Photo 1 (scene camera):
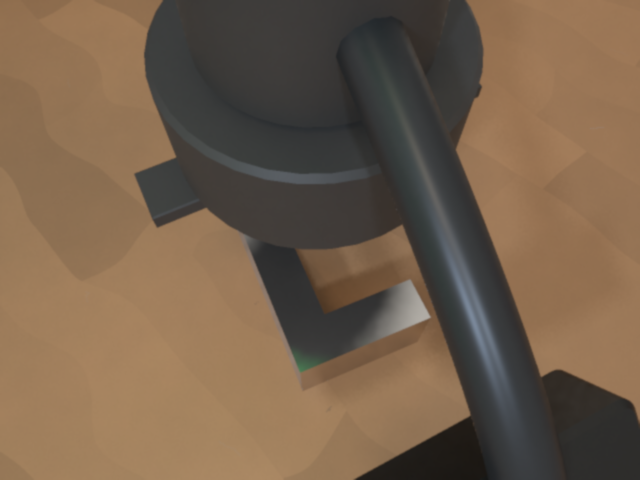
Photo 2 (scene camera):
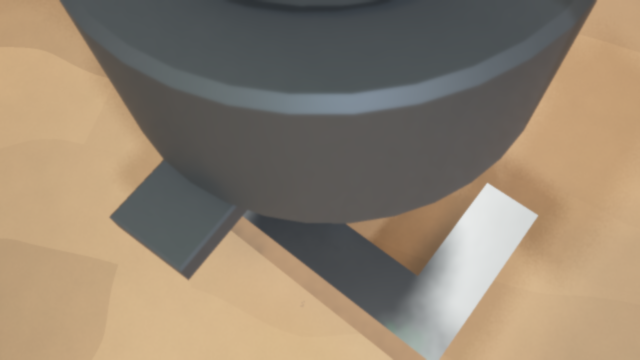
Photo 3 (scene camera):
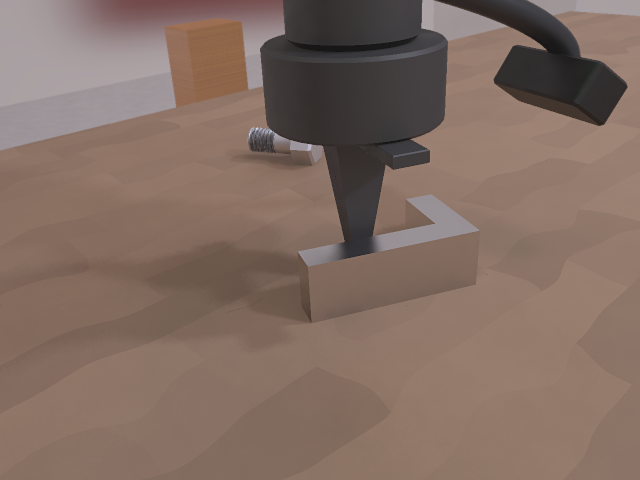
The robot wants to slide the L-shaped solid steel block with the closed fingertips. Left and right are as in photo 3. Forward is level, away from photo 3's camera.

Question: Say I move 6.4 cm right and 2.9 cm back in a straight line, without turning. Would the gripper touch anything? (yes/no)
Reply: yes
